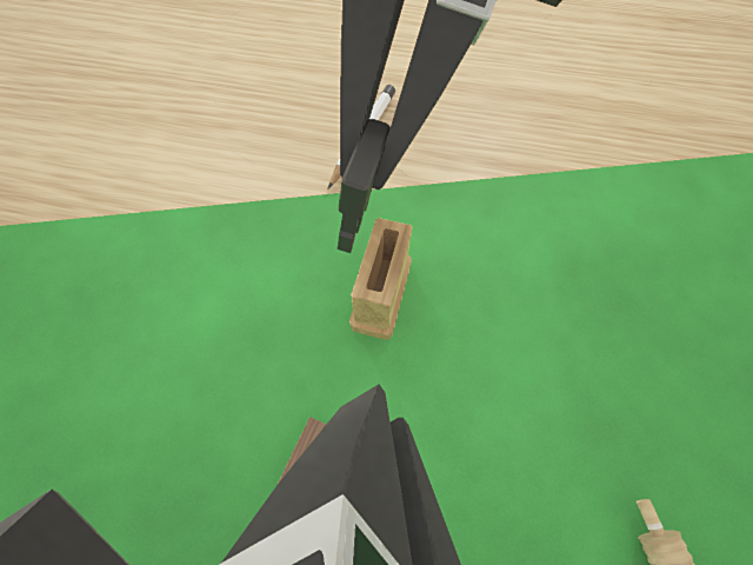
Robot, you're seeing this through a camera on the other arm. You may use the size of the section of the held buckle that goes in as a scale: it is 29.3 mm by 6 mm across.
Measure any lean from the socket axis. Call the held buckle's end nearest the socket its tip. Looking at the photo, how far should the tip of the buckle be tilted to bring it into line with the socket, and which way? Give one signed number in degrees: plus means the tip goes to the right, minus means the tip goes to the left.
9.4°
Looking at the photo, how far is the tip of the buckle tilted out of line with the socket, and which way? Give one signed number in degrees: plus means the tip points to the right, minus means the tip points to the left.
-9.4°
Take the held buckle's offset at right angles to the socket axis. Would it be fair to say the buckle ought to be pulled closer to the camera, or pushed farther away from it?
pulled
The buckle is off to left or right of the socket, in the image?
Left
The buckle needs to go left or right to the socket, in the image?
Right
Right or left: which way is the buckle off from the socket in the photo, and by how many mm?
Left, 12.5 mm
